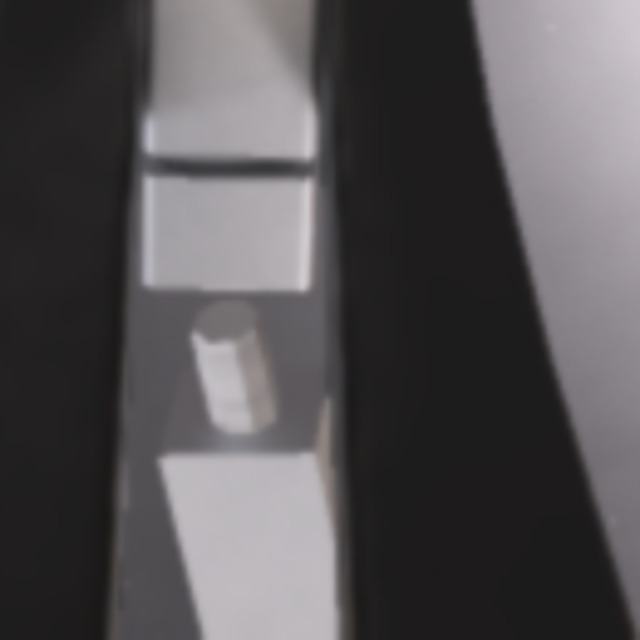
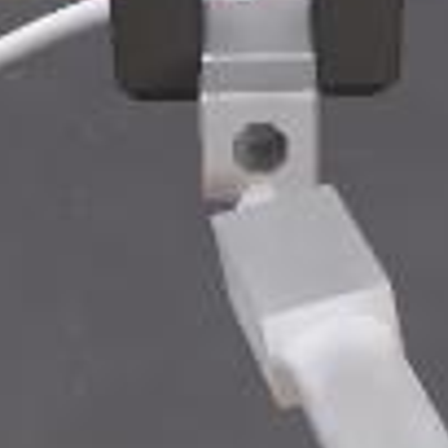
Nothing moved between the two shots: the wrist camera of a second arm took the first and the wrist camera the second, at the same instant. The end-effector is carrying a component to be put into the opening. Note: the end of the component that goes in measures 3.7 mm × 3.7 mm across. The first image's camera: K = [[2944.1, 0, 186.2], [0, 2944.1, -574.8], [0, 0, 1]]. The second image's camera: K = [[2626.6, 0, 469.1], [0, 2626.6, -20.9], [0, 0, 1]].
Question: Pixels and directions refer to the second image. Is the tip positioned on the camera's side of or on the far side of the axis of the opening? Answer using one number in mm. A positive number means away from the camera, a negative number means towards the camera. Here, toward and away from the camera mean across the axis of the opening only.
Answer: +1.8
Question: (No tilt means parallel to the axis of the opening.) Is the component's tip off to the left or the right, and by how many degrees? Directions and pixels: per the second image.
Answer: The left, 12°
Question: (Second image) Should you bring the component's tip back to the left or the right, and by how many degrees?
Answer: The right, 12°
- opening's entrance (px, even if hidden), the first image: x=227, y=240
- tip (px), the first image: x=225, y=321
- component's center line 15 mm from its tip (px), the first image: x=273, y=526
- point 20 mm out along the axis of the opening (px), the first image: x=220, y=527
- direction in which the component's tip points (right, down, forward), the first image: [-0.19, -0.91, -0.38]
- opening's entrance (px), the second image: x=260, y=148
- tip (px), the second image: x=261, y=206
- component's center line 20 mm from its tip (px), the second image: x=323, y=324
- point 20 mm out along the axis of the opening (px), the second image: x=261, y=259
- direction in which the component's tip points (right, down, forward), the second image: [-0.28, -0.32, 0.90]
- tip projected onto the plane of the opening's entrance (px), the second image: x=261, y=170
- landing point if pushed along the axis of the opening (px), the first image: x=228, y=220
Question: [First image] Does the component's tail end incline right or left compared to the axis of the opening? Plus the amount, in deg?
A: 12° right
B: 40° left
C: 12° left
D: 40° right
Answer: A
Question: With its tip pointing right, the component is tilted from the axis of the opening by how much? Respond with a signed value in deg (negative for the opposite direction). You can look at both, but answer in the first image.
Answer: -12
